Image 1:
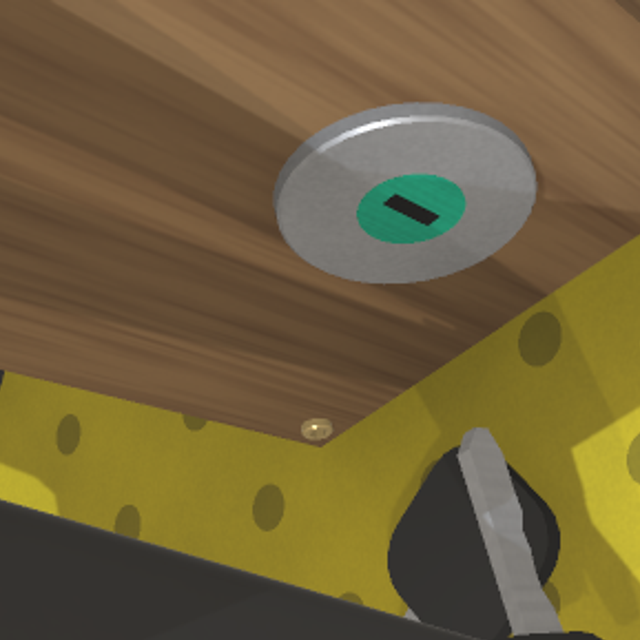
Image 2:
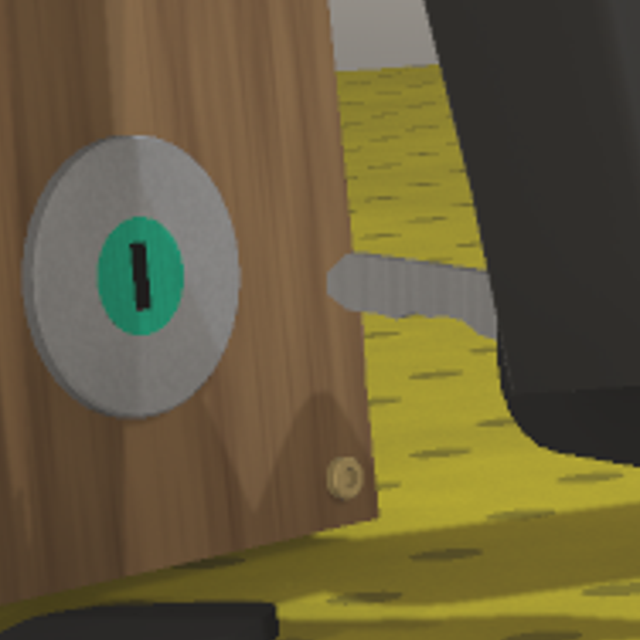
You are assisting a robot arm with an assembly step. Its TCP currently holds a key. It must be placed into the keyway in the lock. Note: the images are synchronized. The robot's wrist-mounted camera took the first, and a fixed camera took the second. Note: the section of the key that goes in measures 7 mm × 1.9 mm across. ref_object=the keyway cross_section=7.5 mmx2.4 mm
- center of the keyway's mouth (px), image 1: (412, 210)
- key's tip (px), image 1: (476, 431)
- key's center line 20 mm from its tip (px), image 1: (527, 593)
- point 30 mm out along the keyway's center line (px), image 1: (473, 433)
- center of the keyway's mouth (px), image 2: (140, 276)
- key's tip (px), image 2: (333, 282)
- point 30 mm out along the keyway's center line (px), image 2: (336, 276)
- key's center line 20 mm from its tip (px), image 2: (469, 303)
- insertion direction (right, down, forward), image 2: [-0.66, 0.08, 0.75]
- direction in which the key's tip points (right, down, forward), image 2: [-0.64, -0.02, 0.77]
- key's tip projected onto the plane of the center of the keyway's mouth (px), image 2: (140, 282)
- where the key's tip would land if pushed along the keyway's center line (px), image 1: (415, 212)

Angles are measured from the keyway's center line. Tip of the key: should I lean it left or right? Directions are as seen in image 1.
Right.

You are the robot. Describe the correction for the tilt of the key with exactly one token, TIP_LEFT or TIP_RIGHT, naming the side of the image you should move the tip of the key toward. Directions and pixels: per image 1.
TIP_RIGHT
